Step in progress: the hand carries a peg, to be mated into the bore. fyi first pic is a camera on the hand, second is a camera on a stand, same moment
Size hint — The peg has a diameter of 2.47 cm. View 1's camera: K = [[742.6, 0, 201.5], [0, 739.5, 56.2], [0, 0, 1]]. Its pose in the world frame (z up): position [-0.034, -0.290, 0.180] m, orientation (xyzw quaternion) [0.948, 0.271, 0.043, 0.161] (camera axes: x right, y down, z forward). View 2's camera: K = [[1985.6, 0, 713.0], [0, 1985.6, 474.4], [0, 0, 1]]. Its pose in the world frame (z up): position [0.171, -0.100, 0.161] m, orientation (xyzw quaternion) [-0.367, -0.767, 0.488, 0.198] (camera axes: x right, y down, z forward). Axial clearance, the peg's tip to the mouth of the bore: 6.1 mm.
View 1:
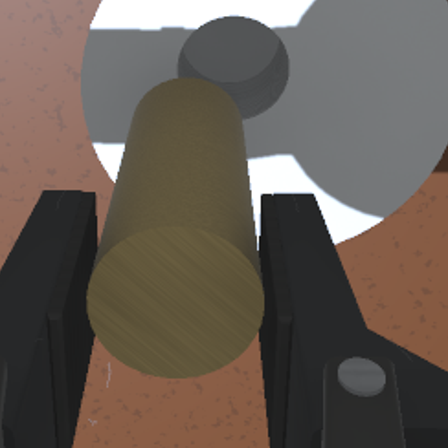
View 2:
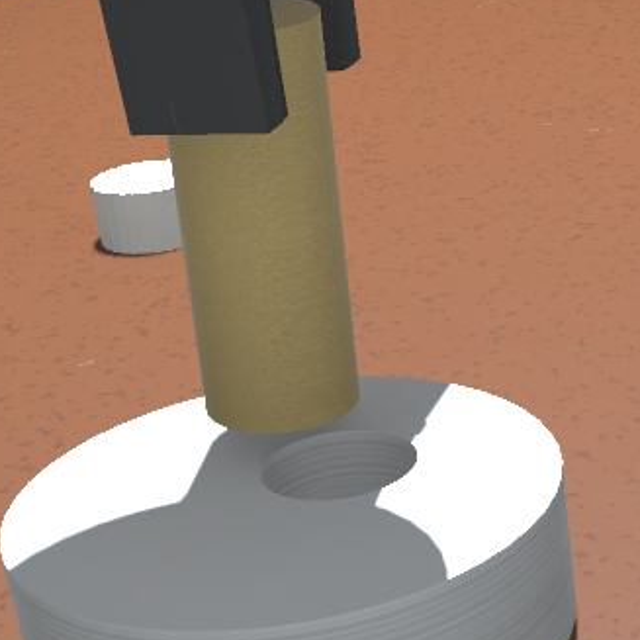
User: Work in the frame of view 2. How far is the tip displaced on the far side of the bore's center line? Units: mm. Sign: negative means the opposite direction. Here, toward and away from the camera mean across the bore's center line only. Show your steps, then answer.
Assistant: View 2: tip at (283, 400), bore at (339, 464)
View 1: tip at (187, 130), bore at (233, 69)
Let g be the gap along the axis, d the offset away from view 2's camera, and s the offset to the right in view 2
s ≈ -7.1 mm
In view 2 it looks 11.5 mm out along the axis: 0.91 g + 0.42 d + 0.01 s = 11.5
In view 1 it looks -11.4 mm across the axis (right is positive): -0.96 d - 0.29 s = -11.4
Solving: g = 6.2 mm, d = 14.0 mm
Answer: 14.0

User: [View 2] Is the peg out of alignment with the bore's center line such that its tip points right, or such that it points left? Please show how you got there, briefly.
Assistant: Tip at (283, 400)
30 mm back along its center line: (262, 225)
If it were straight, that would be at (254, 225)
The difference has a component of 7.5 px right
At about 6.55 px/mm, that's 7.5 / 6.55 = 1.1 mm
Its tail end leans asin(1.1 / 30) = 2° that way, so its tip points left
Answer: left

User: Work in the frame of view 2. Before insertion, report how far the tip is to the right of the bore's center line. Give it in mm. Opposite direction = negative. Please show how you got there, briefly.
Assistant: Tip at (283, 400), bore at (339, 464)
Gap along the axis ≈ 6.1 mm
Pushed straight in, it lands at (289, 434)
Its miss has a component of 44.7 px left
Scale that way ≈ 6.31 px/mm
Offset = 44.7 / 6.31 = 7.1 mm
Answer: -7.1
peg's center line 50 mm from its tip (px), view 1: (178, 253)
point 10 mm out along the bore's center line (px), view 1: (235, 86)
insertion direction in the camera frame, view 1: [0.01, -0.33, 0.94]
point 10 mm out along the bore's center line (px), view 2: (330, 406)
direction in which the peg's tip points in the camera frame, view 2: [0.01, 0.89, 0.45]
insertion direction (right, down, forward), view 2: [0.05, 0.89, 0.45]
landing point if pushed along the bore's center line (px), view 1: (187, 118)

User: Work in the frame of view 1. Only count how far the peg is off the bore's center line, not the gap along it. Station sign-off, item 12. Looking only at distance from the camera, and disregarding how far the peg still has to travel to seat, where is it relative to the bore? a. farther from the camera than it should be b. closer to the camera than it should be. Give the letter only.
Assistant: a

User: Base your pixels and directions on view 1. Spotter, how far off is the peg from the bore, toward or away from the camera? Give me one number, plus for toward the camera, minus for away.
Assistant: -11.9 mm

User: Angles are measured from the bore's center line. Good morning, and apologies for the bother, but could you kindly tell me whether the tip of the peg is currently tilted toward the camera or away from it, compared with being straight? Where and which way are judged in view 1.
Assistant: Away

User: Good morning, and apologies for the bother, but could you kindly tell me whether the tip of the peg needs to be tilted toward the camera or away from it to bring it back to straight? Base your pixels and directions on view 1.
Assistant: Toward
